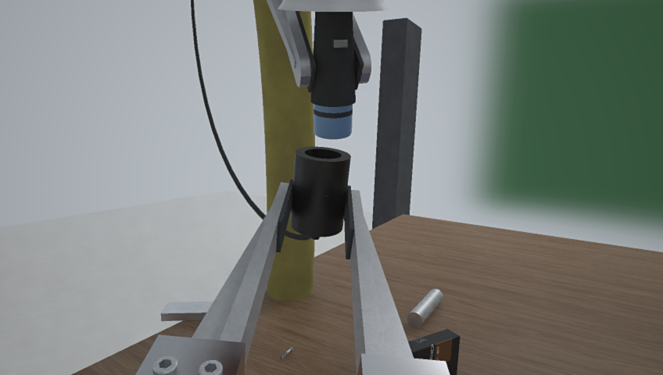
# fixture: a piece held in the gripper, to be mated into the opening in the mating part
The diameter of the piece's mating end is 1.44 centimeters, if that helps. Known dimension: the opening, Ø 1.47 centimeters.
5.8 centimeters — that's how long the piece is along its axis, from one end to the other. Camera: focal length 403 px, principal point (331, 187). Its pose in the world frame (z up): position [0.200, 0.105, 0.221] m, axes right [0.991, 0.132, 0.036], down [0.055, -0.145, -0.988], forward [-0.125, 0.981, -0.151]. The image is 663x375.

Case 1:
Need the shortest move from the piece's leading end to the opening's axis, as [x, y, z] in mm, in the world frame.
[-3.4, 3.0, 0.8]
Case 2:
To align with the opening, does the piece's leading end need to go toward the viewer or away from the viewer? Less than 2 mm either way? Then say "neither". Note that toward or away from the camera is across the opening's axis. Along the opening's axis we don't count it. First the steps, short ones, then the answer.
Tip at (332, 133), opening at (323, 153)
Gap along the axis ≈ 9.2 mm
Pushed straight in, it lands at (330, 156)
Its miss has a component of 2.3 px toward the viewer
Scale that way ≈ 0.66 px/mm
Offset = 2.3 / 0.66 = 3.5 mm
=> away
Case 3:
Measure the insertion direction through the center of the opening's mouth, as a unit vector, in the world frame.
[-0.08, 0.18, -0.98]
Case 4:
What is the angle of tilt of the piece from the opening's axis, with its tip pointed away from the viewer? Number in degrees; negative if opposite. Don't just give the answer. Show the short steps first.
If it were straight, the piece would be seen about 78° from end-on
It's seen about 71° from end-on
Its rear end leans 78 - 71 = 7° toward the viewer, so its tip points away from the viewer
=> 7
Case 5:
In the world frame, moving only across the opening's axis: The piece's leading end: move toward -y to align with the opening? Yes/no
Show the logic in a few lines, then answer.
Move to the right ≈ -3.0 mm, along [0.99, 0.14, -0.06]
Move away from the viewer ≈ 3.5 mm, along [-0.12, 0.97, 0.18]
y: -3.0 × 0.14 + 3.5 × 0.97 = 3.0 mm
=> no
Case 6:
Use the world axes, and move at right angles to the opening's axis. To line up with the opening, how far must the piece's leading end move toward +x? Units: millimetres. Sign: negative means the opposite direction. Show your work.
Move to the right ≈ -3.0 mm, along [0.99, 0.14, -0.06]
Move away from the viewer ≈ 3.5 mm, along [-0.12, 0.97, 0.18]
x: -3.0 × 0.99 + 3.5 × -0.12 = -3.4 mm
=> -3.4
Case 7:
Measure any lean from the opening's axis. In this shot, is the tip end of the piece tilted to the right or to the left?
It's tilted to the right.
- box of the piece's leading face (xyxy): [315, 127, 350, 139]
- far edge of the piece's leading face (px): (333, 127)
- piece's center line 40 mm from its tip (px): (333, 19)
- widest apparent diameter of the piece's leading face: 36 px
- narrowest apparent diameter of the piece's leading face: 12 px
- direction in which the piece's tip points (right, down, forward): [-0.01, 0.89, 0.45]
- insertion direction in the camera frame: [-0.09, 0.94, 0.33]
